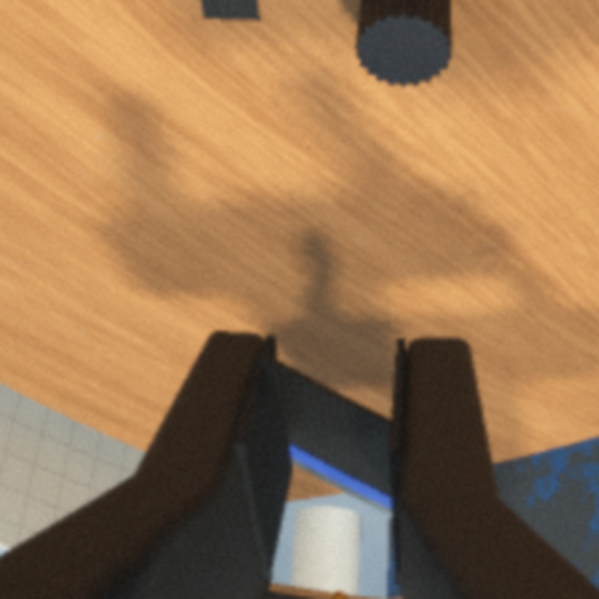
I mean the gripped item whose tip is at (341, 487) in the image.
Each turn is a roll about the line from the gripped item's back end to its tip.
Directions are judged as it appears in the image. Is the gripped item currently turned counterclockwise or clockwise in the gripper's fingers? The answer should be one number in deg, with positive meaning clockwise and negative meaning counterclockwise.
27

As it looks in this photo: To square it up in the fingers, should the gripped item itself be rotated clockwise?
no
